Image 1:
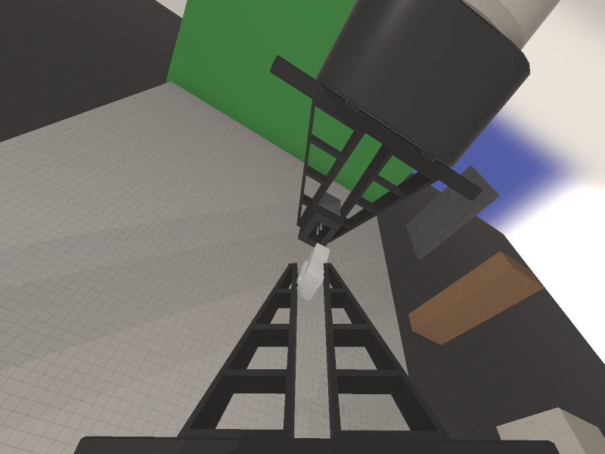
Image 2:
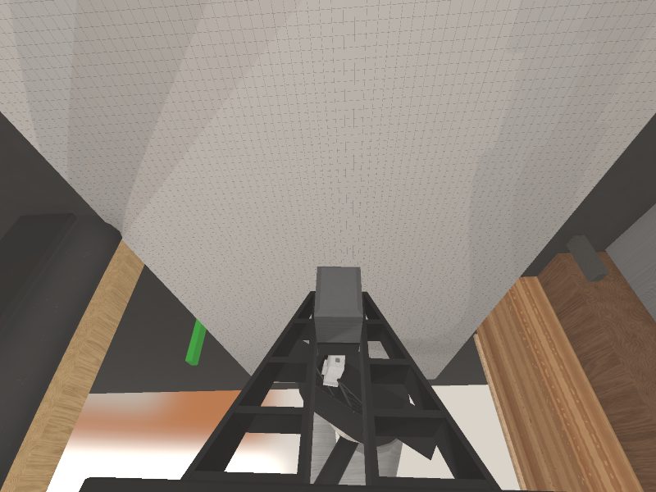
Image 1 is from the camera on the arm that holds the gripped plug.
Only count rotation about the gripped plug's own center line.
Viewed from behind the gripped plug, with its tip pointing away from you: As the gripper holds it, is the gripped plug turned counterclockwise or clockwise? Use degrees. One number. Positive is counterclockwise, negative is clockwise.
-25.8

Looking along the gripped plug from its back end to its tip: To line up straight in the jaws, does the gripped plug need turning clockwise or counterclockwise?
counterclockwise
